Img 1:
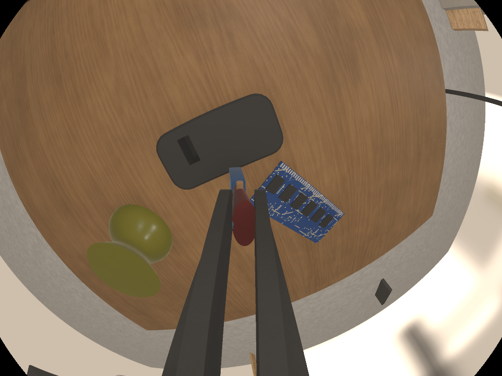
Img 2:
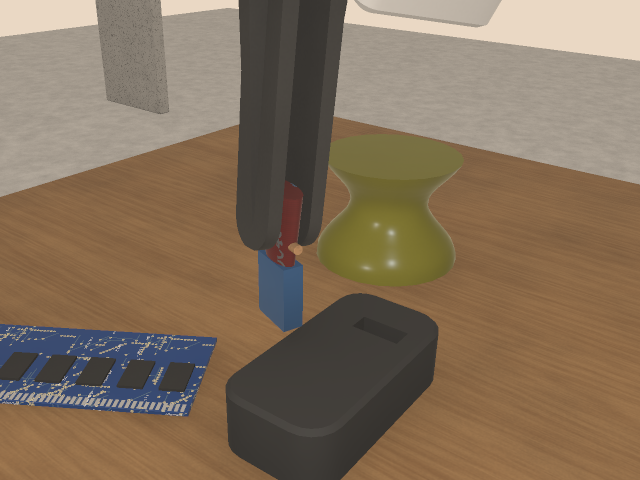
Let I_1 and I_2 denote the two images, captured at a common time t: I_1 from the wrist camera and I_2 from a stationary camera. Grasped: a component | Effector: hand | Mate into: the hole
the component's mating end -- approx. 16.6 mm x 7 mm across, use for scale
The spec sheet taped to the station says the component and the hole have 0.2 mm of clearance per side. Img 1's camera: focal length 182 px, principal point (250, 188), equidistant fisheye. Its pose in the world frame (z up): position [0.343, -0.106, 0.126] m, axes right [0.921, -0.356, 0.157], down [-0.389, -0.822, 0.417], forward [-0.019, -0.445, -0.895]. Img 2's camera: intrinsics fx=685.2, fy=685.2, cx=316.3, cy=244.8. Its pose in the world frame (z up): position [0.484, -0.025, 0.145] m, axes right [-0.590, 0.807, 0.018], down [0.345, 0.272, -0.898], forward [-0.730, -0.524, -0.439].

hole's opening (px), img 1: (188, 150)
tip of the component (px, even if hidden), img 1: (235, 179)
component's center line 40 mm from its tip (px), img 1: (242, 216)
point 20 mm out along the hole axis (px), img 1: (182, 159)
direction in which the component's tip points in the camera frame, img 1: [-0.16, -0.42, 0.90]
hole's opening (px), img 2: (380, 329)
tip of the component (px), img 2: (280, 318)
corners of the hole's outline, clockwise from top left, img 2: (352, 326), (364, 316), (408, 333), (396, 343)
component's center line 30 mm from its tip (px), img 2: (279, 236)
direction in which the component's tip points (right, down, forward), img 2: [-0.02, 0.90, 0.44]
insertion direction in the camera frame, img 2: [-0.02, 0.90, 0.44]
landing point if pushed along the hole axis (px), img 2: (280, 325)
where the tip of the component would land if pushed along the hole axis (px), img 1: (234, 178)

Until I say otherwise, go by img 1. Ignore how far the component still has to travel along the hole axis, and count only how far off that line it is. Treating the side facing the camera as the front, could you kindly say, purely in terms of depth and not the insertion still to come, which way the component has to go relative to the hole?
Toward the front

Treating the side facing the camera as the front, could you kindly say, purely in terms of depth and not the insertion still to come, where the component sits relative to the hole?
Behind it

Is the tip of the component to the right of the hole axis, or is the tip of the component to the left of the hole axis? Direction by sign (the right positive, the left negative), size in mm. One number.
30.1

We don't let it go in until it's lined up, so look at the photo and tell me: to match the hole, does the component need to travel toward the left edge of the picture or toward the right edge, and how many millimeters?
Toward the left edge, 30.1 mm

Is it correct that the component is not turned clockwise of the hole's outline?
No
